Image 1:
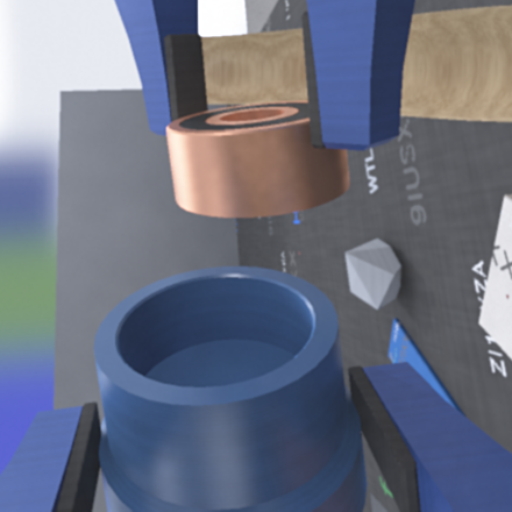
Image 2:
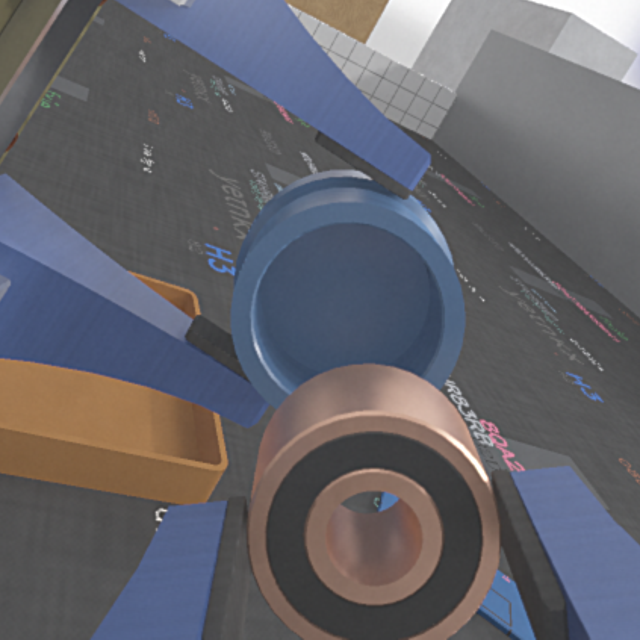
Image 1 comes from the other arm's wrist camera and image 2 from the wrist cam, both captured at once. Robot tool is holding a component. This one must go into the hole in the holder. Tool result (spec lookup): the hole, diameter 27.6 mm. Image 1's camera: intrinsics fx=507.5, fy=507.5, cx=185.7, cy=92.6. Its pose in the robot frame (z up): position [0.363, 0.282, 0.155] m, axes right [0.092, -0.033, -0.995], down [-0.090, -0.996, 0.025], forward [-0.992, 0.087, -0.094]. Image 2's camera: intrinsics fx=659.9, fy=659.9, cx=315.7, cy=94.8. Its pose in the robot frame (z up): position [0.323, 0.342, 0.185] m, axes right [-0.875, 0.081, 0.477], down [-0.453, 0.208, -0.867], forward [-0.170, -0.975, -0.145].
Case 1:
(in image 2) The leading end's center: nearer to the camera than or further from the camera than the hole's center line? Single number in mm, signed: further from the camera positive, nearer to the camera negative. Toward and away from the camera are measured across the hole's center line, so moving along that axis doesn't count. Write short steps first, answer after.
Image 2: leading end at (366, 472), hole at (347, 318)
Image 1: leading end at (260, 187), hole at (213, 320)
Let g be the gap along the axis, d the offset away from image 2's camera, and s the offset to the right in image 2
s ≈ 0.4 mm
In image 2 it looks 17.9 mm out along the axis: 0.35 g + 0.94 d = 17.9
In image 1 it looks 18.0 mm out along the axis: 0.87 g + 0.31 d + 0.38 s = 18.0
Solving: g = 15.8 mm, d = 13.1 mm
Answer: 13.1
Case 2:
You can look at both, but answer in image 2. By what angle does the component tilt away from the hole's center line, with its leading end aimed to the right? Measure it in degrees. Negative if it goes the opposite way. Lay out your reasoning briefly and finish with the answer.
Leading end at (366, 472)
10 mm back along its center line: (372, 528)
If it were straight, that would be at (372, 528)
The difference has a component of 0.0 px to the left
At about 9.36 px/mm, that's 0.0 / 9.36 = 0.0 mm
Its rear end leans asin(0.0 / 10) = 0° that way
Answer: 0
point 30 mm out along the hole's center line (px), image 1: (186, 112)
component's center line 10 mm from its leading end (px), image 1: (253, 124)
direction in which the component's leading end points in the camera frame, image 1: [0.13, 0.99, 0.09]
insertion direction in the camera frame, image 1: [0.13, 0.99, 0.09]
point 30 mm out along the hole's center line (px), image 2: (358, 428)
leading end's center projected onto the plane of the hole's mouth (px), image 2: (359, 407)
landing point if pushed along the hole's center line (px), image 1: (272, 282)
